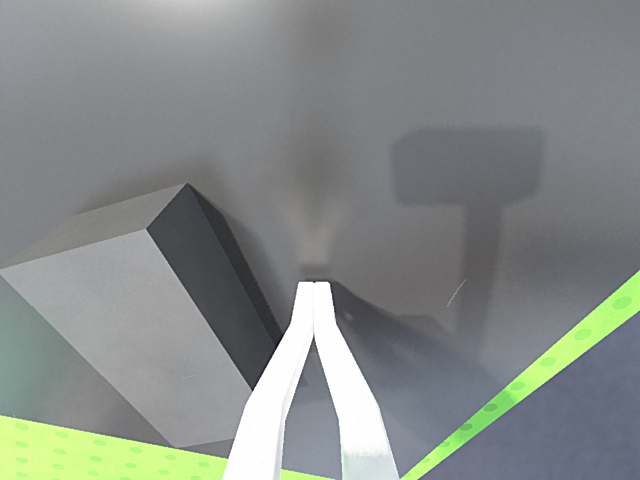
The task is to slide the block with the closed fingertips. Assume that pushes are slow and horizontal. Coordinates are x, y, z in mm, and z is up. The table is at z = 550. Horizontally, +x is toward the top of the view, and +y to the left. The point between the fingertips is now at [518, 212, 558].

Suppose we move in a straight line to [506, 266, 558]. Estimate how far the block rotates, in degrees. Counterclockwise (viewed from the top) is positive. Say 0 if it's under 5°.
0

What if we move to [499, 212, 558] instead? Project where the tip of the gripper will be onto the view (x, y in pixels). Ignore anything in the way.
[314, 315]

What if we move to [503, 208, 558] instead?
[321, 310]
